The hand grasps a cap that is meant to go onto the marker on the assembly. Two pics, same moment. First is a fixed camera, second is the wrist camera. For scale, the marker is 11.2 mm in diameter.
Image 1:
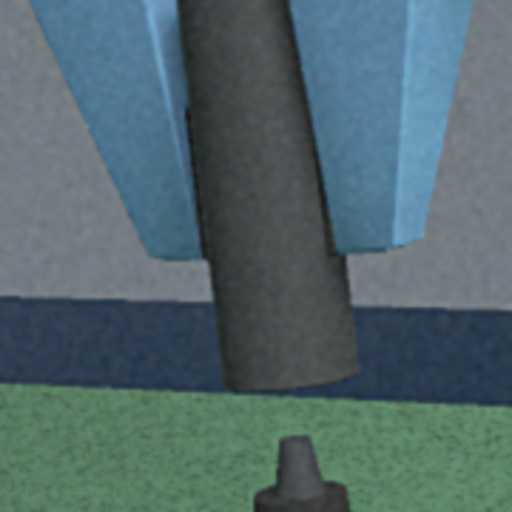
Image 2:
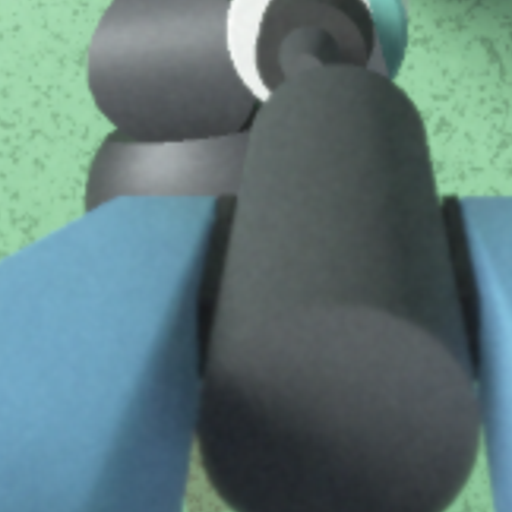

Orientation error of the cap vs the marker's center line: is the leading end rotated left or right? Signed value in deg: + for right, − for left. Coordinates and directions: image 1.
1
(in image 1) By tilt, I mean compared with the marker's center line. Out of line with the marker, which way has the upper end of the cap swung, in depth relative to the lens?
Away from the lens
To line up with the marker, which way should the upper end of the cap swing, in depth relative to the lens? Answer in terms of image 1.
Toward the lens
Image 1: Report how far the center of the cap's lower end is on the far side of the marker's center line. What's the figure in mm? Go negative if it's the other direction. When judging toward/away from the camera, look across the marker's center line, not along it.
6
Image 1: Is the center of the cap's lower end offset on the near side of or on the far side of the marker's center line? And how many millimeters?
far side, 6 mm
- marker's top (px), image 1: (294, 438)
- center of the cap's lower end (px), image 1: (291, 380)
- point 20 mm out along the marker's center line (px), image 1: (276, 253)
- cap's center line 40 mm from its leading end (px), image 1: (247, 6)
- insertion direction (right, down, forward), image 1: [0.10, 0.97, 0.24]
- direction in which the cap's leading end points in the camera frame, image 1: [0.12, 0.98, 0.17]
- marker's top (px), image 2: (304, 73)
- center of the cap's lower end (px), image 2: (338, 148)
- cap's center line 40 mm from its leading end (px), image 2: (338, 413)
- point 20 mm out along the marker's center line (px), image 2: (281, 145)
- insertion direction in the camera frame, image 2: [0.06, -0.28, 0.96]
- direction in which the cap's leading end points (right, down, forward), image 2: [0.00, -0.32, 0.95]
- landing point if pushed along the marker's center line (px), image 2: (341, 130)
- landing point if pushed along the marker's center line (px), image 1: (296, 425)
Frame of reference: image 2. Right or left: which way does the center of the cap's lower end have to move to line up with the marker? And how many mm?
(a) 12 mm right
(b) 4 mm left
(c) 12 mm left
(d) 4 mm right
b
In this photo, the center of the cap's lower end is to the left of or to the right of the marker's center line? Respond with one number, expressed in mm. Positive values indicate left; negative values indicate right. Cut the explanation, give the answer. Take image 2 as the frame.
-4
